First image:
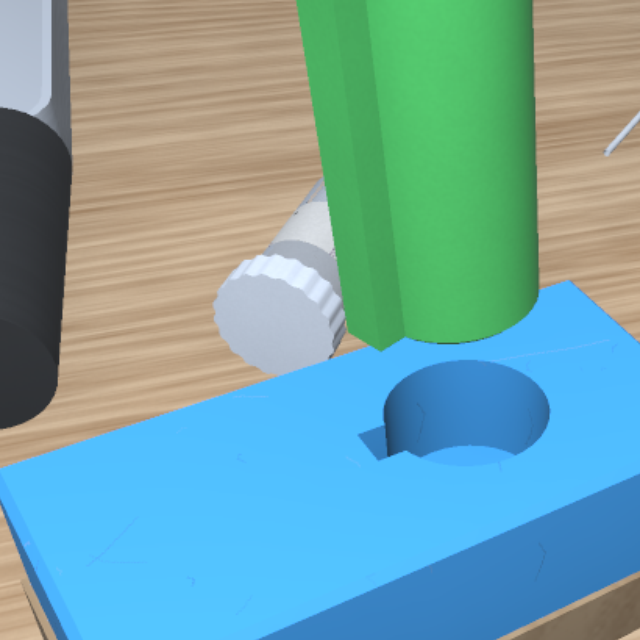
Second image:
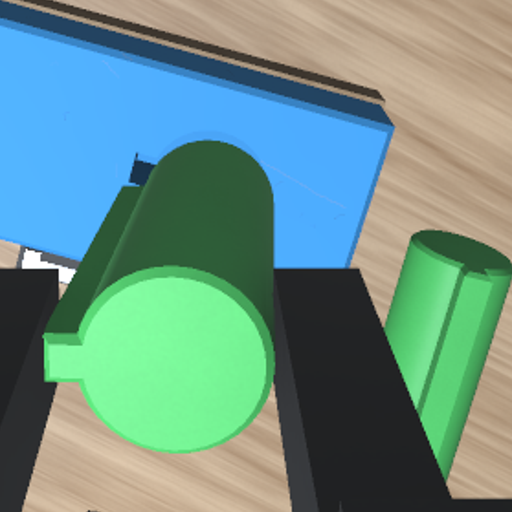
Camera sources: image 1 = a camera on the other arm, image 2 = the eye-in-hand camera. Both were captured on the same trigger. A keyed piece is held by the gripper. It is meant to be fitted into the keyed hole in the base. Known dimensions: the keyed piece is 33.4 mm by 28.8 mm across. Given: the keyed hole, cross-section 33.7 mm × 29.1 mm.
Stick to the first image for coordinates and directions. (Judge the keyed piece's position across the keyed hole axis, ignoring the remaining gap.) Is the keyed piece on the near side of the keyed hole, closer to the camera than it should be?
No
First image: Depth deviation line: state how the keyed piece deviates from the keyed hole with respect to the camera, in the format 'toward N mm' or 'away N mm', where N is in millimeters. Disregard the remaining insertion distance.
away 3 mm
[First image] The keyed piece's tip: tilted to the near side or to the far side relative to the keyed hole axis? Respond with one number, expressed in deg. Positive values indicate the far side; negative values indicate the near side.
1
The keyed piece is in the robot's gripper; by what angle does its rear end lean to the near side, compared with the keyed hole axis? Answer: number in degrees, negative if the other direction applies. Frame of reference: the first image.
1
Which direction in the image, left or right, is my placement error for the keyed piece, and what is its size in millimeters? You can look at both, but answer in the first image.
Left, 2 mm
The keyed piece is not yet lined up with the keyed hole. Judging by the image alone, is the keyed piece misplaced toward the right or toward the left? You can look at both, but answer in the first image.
Toward the left
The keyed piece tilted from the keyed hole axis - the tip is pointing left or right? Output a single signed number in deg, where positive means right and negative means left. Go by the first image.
2
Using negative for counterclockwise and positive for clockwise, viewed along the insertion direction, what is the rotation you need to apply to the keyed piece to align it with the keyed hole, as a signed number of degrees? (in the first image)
+15°
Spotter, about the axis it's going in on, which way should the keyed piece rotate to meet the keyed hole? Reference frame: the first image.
Clockwise
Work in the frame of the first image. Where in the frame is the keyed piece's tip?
[452, 295]
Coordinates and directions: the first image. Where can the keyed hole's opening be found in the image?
[467, 410]
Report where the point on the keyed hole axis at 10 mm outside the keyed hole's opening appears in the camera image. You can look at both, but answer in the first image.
[465, 365]
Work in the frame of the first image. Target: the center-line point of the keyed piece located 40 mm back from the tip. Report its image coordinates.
[433, 64]
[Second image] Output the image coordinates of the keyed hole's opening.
[208, 188]
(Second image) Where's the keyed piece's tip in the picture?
[208, 201]
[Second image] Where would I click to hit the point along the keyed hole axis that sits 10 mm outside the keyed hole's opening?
[206, 200]
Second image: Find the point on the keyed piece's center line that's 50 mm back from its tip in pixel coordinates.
[190, 285]
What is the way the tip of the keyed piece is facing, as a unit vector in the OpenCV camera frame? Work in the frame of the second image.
[0.07, -0.18, 0.98]
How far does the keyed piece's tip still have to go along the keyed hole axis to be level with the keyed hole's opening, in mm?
22 mm
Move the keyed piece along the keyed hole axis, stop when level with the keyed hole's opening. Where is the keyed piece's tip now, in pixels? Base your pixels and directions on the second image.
[211, 174]
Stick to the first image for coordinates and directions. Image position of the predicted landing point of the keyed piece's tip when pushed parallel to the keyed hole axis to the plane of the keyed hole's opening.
[456, 399]
